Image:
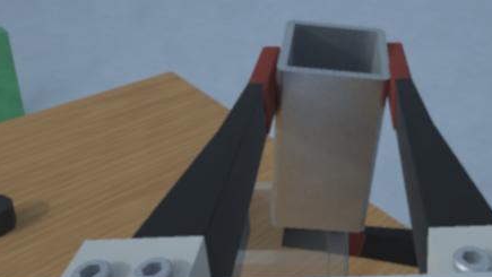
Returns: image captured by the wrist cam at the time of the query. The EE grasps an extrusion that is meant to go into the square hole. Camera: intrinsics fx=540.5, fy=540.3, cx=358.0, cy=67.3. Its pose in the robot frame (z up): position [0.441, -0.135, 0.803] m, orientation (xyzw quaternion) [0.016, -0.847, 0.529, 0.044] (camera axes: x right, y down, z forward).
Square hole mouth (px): (284, 217)
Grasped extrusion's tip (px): (319, 195)
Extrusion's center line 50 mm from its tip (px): (333, 68)
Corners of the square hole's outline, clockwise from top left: (247, 189), (330, 189), (328, 250), (231, 250)
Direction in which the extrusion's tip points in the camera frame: [-0.12, 0.85, 0.51]
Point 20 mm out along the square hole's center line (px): (282, 169)
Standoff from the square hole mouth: 9.9 mm
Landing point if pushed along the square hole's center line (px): (319, 218)
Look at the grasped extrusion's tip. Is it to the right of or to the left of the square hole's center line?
Right
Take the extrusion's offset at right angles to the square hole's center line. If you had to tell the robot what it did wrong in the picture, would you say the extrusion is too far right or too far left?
I'd say it's too far right.
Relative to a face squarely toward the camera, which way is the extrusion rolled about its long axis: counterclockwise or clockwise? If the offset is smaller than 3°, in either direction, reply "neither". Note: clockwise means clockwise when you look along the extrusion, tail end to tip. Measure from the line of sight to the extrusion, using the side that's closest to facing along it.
neither
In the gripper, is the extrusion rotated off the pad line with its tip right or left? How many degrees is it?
Left, 8°
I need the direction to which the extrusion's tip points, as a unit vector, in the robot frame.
[0.02, -0.08, -1.00]
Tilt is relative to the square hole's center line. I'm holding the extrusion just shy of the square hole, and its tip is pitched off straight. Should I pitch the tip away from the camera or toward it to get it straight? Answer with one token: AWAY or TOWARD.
TOWARD
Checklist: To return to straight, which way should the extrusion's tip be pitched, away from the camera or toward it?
The tip should be pitched 6° toward the camera.
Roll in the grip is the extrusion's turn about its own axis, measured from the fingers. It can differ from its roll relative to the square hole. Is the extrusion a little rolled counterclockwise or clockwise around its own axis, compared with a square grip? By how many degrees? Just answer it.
Clockwise, 1°
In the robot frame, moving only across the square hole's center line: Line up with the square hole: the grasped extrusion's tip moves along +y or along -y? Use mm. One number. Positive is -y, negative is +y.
0.2
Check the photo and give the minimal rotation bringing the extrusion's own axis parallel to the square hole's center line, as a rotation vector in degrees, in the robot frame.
[6, 5, 0]
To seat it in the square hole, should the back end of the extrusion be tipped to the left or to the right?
left
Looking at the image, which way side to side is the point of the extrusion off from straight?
Left
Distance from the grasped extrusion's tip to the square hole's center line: 12.0 mm
